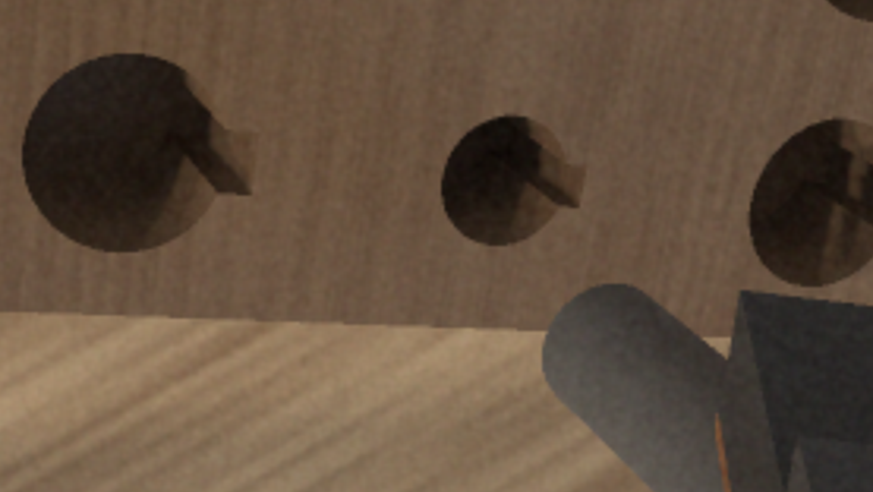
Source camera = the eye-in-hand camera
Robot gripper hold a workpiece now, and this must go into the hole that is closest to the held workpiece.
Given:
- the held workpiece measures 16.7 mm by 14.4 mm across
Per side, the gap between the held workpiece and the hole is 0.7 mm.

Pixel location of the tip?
[604, 347]
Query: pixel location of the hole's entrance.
[505, 181]
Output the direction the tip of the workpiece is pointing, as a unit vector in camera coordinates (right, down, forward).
[-0.40, -0.42, 0.81]
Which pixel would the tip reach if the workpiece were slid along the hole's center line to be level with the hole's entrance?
[490, 245]
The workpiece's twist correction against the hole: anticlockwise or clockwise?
The twist correction is clockwise.
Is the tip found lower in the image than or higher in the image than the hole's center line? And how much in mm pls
Lower, 7.6 mm
